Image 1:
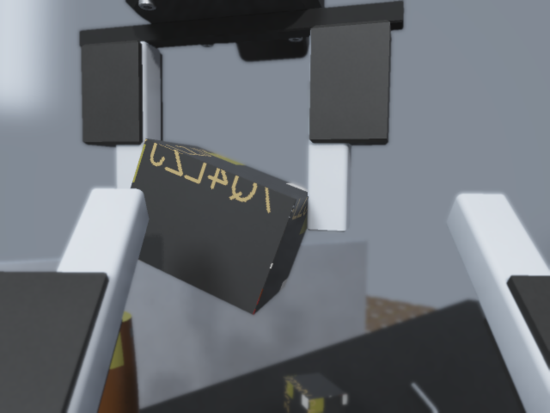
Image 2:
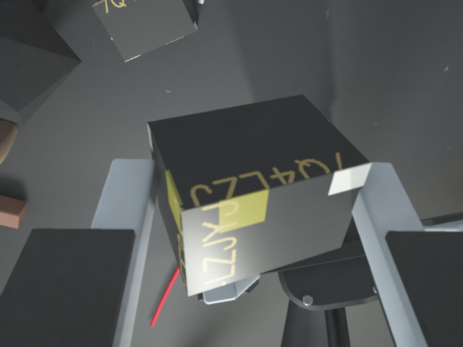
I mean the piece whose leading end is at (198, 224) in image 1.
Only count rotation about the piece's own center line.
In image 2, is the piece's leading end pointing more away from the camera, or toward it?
Away

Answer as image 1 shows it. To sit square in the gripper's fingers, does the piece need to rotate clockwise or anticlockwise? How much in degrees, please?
Anticlockwise, 20 degrees

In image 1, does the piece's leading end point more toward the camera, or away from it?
Toward
